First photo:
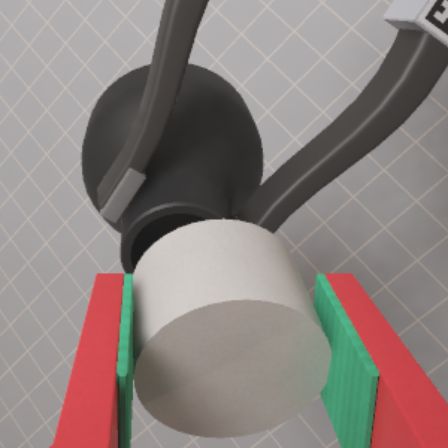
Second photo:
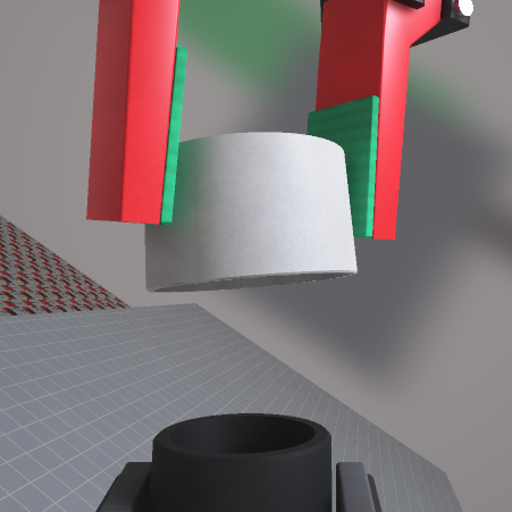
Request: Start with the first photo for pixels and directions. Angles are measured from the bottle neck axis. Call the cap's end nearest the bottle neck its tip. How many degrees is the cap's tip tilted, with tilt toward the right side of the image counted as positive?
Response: -3°
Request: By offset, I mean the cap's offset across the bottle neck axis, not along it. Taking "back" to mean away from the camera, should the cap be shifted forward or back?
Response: back
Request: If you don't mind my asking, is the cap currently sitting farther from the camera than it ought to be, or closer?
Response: closer
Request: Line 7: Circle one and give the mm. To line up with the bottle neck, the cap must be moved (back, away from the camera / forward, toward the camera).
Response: Back, away from the camera, 13.0 mm
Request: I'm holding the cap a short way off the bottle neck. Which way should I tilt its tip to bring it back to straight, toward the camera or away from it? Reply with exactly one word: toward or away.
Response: away
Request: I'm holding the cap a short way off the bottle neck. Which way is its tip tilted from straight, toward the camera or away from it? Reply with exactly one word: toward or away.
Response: toward
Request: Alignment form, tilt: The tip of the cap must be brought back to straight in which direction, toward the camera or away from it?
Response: The tip must be brought back 5° away from the camera.
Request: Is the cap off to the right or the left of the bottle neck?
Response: It's off to the right.
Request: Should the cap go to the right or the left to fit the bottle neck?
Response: It should go to the left.
